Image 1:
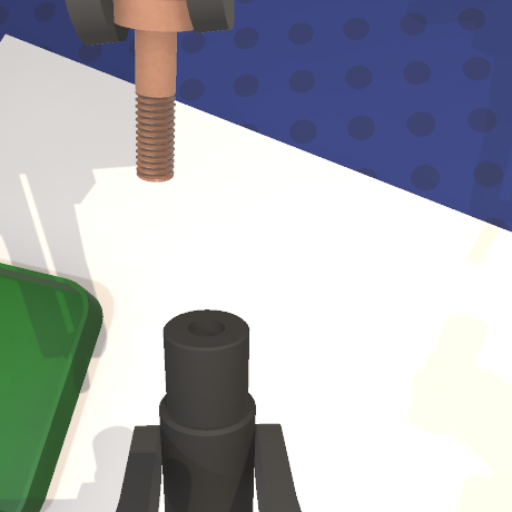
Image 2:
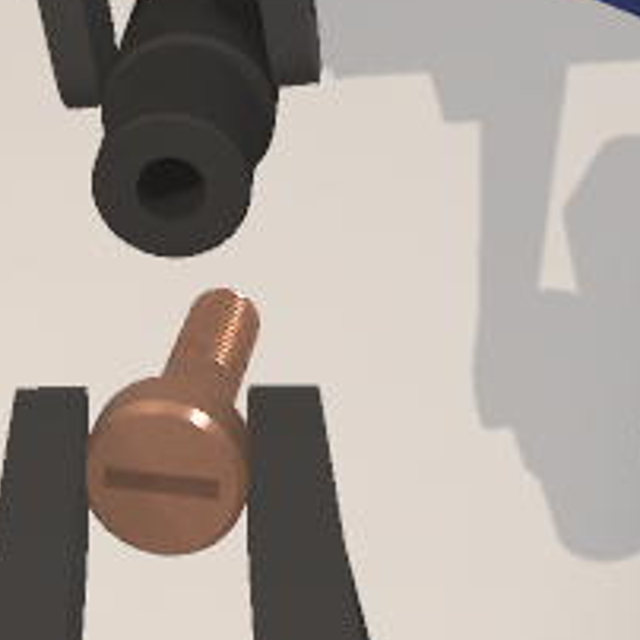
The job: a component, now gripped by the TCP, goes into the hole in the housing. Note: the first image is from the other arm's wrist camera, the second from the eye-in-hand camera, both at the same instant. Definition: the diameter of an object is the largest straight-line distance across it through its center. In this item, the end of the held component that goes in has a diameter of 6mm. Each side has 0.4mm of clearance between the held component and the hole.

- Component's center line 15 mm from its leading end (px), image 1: [155, 75]
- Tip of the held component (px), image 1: [155, 175]
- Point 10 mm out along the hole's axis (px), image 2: [159, 239]
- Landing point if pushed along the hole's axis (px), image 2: [247, 167]
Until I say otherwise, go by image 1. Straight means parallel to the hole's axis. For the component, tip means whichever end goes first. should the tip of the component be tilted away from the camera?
no
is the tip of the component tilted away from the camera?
yes
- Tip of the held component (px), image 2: [224, 320]
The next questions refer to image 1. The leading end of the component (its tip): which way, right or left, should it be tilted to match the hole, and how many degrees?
Right, 3°
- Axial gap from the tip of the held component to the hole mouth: 28 mm
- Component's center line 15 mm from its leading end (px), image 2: [191, 406]
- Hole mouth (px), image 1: [206, 327]
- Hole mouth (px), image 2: [170, 188]
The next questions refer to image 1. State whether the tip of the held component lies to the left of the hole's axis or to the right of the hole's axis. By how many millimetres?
8 mm left
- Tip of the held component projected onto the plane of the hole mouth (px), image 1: [163, 331]
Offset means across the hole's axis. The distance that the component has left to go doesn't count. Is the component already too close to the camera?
Yes
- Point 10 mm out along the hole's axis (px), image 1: [205, 276]
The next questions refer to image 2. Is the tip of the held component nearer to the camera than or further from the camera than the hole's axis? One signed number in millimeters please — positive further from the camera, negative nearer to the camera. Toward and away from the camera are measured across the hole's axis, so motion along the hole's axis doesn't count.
-4
